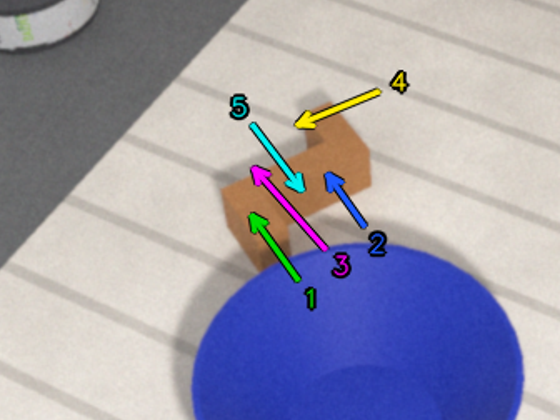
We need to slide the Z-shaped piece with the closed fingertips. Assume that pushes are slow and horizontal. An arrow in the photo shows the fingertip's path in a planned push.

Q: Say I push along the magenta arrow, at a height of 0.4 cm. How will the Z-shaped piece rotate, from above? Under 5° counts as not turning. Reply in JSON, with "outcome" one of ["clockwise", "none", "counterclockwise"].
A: {"outcome": "clockwise"}
